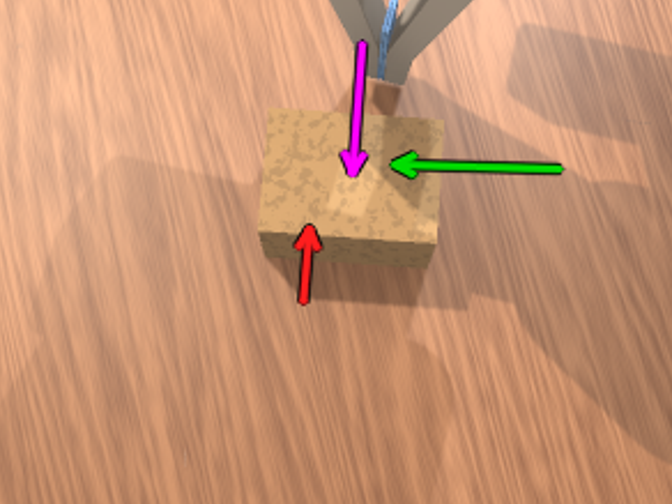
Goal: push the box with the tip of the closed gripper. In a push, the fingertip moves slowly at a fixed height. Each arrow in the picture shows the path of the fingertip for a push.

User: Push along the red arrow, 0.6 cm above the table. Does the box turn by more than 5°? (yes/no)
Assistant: yes
